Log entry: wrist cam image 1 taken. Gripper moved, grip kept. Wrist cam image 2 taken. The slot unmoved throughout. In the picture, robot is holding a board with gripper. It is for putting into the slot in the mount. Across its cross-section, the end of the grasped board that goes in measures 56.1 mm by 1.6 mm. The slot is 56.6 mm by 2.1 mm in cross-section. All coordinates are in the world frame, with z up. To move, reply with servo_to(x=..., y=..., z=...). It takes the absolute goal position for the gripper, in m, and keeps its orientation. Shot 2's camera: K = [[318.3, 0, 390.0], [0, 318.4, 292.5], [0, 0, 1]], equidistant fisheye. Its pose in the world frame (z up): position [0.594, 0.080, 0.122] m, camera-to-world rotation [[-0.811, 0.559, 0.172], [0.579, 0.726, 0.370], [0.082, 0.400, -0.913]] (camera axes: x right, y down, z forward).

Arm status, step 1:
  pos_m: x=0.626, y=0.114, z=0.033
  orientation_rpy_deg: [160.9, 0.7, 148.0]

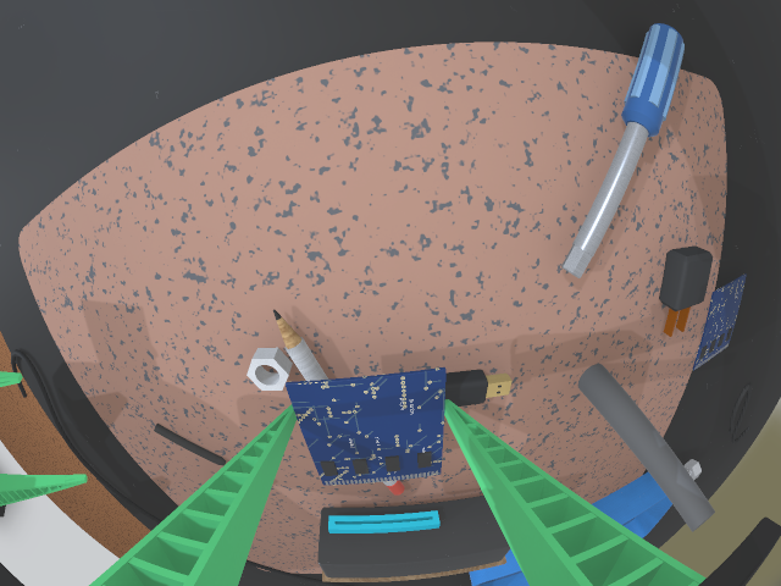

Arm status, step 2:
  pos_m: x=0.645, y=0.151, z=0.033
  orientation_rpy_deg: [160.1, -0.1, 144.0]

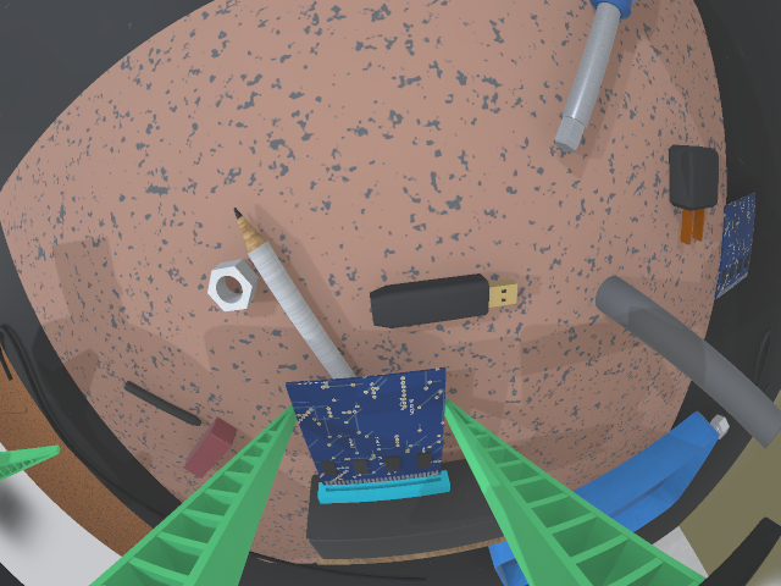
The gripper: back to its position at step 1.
servo_to(x=0.626, y=0.114, z=0.033)
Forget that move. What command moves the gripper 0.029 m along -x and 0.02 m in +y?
servo_to(x=0.616, y=0.171, z=0.033)
